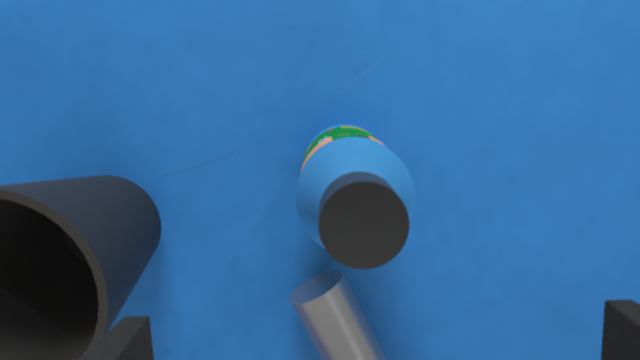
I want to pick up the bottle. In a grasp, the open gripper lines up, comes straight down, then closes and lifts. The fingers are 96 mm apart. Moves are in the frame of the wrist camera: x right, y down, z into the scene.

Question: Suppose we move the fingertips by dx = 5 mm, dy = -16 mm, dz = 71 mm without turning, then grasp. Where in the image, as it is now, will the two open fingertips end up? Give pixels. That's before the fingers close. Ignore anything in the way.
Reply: (233, 247) and (501, 238)

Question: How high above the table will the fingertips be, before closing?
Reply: 104 mm

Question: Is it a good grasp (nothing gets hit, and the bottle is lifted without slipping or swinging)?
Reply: Yes
